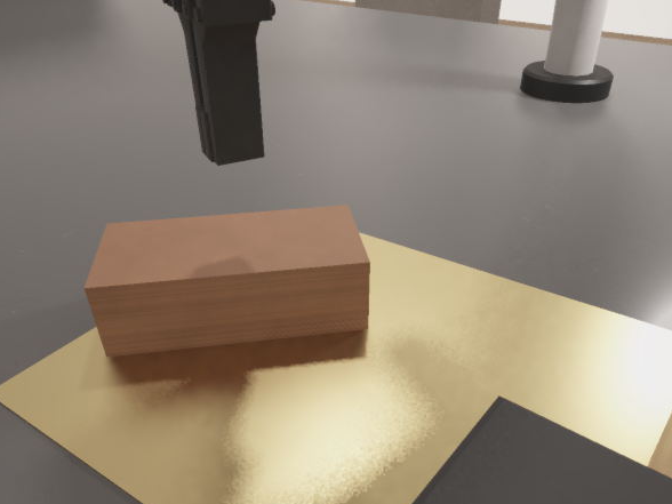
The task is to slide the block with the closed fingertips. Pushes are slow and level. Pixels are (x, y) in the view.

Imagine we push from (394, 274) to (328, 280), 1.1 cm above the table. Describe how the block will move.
It slides along with almost no turn.
